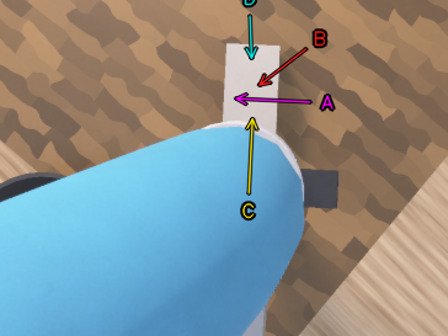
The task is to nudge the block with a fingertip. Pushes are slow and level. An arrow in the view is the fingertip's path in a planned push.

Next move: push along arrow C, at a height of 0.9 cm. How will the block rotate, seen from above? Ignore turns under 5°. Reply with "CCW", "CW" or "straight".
straight
